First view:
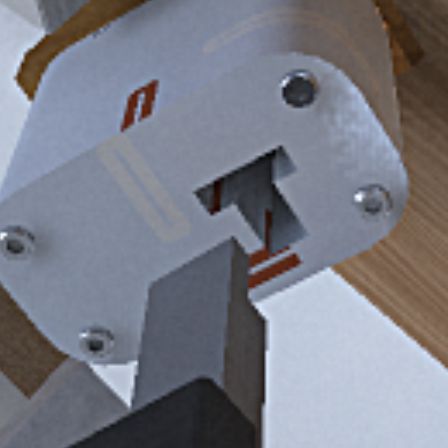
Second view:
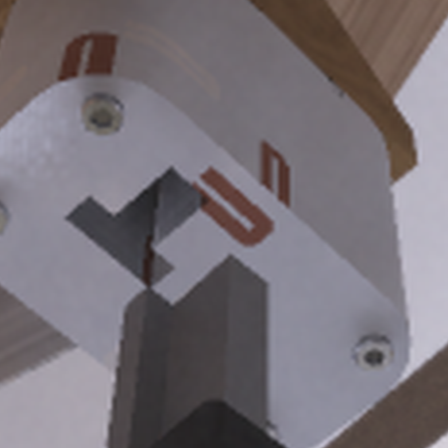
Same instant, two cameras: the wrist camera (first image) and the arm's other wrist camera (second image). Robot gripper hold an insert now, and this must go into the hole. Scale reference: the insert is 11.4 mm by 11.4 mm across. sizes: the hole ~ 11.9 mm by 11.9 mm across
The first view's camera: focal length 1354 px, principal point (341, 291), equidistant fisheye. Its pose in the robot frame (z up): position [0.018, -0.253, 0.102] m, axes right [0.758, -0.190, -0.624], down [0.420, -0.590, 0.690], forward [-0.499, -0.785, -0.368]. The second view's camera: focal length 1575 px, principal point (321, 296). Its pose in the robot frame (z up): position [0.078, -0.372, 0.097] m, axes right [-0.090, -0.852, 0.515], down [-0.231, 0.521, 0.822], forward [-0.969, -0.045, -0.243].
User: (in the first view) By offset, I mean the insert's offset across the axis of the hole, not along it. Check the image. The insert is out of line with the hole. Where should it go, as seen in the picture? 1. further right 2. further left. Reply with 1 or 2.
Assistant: 1
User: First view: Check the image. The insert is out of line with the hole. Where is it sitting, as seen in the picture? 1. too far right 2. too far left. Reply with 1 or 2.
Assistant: 2
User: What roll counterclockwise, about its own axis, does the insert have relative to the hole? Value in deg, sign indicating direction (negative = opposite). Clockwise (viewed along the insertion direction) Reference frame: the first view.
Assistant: 3
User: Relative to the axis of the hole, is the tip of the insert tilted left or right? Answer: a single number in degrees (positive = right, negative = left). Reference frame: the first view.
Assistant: 0
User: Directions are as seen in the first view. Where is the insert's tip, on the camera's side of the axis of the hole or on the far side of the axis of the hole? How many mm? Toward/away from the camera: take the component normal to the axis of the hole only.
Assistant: 5.8 mm to the far side
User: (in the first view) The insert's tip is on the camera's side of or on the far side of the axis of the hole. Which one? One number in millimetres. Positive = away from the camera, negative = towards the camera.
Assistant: 5.8
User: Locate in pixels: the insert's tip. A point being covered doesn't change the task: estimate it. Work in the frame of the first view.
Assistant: (220, 296)
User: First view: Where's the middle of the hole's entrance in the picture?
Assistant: (263, 207)
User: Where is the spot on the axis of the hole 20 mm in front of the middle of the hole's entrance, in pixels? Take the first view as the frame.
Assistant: (259, 307)
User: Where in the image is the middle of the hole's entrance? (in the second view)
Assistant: (148, 219)
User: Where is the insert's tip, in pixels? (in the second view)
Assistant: (209, 304)
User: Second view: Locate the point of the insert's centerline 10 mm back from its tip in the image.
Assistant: (205, 366)
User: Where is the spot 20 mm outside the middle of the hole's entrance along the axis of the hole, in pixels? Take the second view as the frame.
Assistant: (133, 336)
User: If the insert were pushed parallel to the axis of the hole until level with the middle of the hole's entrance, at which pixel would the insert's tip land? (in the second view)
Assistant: (212, 247)
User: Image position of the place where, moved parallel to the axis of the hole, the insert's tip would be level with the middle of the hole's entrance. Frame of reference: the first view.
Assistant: (224, 247)
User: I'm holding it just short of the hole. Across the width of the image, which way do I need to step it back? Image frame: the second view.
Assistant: To the left.
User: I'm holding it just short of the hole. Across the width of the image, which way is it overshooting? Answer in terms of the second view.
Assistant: To the right.
